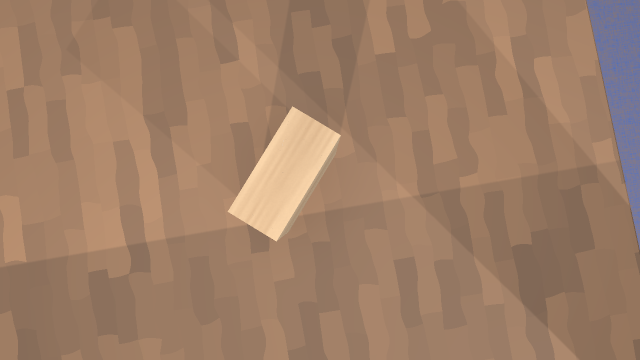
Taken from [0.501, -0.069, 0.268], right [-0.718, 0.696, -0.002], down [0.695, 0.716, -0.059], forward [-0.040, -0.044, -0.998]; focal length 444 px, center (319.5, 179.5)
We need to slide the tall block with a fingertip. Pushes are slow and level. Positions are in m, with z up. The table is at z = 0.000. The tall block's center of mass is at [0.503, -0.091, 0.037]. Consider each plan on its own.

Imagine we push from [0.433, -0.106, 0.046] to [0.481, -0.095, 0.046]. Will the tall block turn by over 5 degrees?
No

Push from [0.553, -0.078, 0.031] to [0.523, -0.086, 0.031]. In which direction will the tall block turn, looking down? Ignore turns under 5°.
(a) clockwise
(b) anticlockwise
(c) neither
c

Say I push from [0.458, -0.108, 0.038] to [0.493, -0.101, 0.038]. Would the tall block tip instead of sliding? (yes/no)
no

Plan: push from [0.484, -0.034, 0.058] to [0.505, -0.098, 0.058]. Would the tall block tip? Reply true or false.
true

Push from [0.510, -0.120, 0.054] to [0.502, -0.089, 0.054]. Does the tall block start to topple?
Yes.

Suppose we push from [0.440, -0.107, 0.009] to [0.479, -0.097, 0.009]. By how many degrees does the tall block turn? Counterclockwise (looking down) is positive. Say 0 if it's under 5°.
0

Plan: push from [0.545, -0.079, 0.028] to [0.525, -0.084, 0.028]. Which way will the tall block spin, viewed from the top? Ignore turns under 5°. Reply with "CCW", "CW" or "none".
none

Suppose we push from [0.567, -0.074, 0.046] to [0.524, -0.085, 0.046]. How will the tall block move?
It slides along with almost no turn.

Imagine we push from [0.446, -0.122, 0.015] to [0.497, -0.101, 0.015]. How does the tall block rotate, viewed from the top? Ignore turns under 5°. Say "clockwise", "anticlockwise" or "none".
anticlockwise

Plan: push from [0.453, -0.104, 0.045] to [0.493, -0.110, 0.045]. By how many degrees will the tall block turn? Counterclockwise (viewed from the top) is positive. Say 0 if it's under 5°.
24

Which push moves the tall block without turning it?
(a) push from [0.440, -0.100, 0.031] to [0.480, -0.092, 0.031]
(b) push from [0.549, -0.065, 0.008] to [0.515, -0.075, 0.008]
(a)
